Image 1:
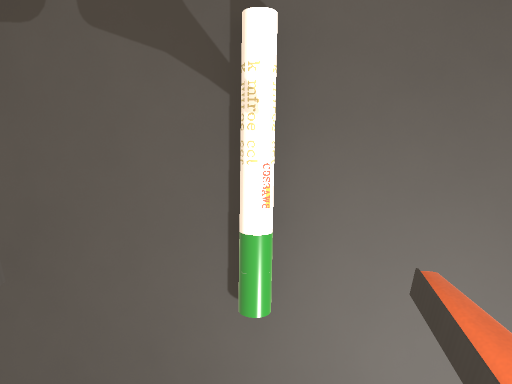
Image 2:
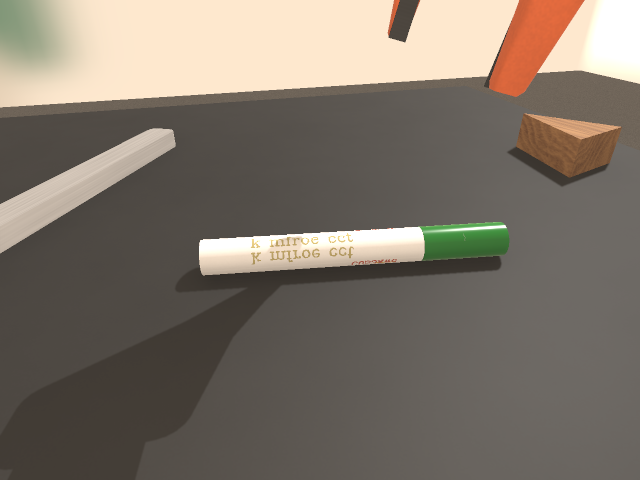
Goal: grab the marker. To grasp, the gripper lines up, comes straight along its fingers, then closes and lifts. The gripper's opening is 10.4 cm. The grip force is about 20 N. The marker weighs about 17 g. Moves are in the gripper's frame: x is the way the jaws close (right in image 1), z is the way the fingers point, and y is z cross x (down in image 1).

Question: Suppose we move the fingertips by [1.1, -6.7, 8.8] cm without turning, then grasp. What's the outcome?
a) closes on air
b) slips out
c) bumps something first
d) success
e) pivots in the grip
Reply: a

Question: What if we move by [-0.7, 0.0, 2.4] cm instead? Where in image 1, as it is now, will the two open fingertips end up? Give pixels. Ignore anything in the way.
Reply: [29, 223] and [360, 234]

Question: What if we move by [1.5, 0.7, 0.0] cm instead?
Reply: [67, 290] and [465, 304]

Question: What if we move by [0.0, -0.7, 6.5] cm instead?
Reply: [100, 161] and [353, 171]

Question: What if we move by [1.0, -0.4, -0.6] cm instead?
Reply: [26, 269] and [469, 284]

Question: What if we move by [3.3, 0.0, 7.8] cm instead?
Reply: [187, 172] and [417, 180]

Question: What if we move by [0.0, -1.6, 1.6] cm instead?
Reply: [27, 185] and [401, 199]
